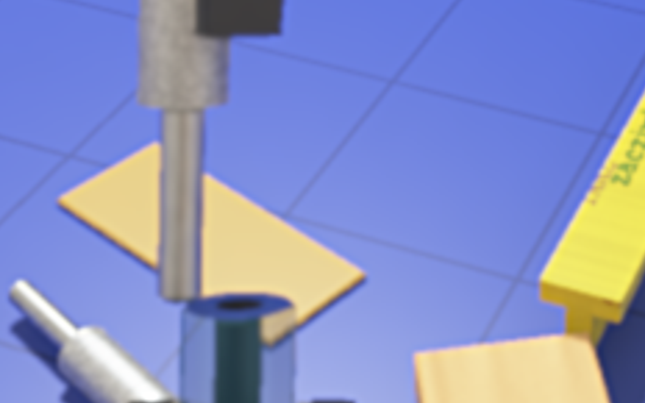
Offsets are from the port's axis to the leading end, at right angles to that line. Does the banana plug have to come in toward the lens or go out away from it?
out
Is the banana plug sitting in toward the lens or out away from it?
in
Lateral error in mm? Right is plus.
-5.3 mm
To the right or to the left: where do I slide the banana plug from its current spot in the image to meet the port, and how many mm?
To the right, 5.3 mm
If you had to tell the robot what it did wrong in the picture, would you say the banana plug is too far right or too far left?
I'd say it's too far left.
